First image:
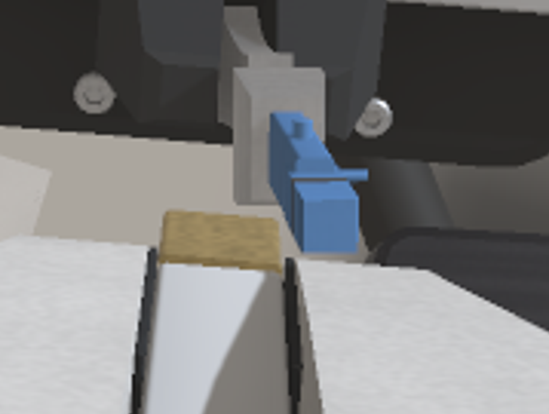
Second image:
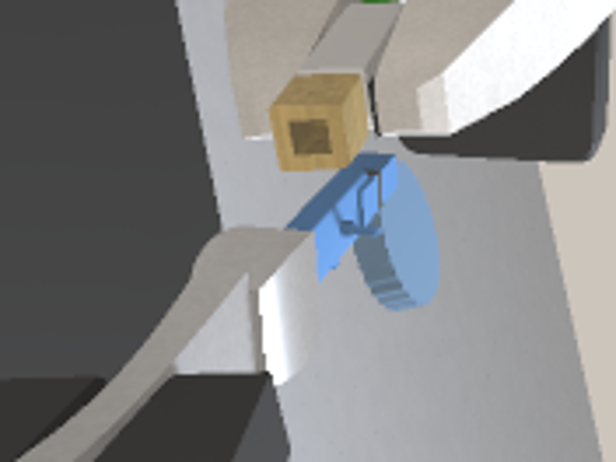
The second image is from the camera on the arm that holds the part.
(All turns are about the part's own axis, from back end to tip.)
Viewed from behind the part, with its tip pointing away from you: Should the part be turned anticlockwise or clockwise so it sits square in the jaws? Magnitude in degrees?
4° anticlockwise
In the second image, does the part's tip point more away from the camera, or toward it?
Away
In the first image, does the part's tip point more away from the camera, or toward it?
Toward
